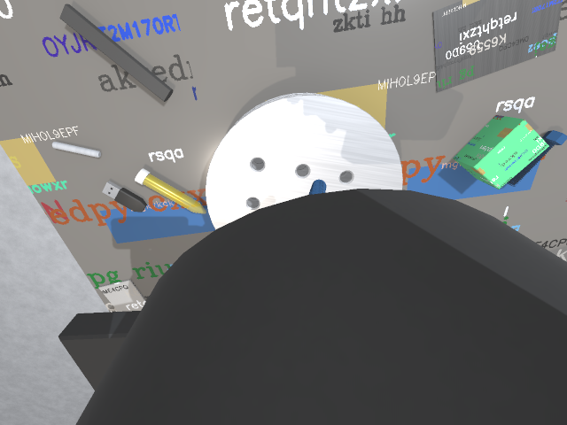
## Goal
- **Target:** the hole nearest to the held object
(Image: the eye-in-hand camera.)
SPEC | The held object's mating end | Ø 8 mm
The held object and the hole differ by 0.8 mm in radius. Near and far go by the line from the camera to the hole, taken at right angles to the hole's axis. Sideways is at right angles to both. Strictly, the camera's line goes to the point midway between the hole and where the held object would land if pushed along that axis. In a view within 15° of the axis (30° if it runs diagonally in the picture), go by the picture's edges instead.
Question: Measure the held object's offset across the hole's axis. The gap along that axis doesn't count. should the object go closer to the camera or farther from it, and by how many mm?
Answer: farther from the camera, 9.2 mm
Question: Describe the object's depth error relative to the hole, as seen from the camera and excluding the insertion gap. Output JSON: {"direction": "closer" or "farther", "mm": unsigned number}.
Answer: {"direction": "closer", "mm": 9.2}
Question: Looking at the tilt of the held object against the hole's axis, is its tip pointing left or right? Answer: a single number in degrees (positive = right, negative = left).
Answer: +13.5
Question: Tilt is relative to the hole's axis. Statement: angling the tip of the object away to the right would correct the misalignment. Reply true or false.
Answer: false
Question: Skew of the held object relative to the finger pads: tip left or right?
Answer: right
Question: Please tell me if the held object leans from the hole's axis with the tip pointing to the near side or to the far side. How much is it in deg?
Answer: 6.1° to the far side
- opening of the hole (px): [302, 171]
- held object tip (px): [319, 186]
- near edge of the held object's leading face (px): [317, 179]
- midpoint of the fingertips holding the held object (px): [304, 218]
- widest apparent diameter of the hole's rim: 13 px
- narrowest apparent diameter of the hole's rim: 12 px
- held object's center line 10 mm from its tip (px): [317, 193]
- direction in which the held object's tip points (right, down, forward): [0.23, -0.45, 0.86]
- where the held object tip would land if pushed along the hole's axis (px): [306, 157]
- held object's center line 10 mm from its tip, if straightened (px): [322, 193]
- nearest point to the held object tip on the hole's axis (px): [313, 204]
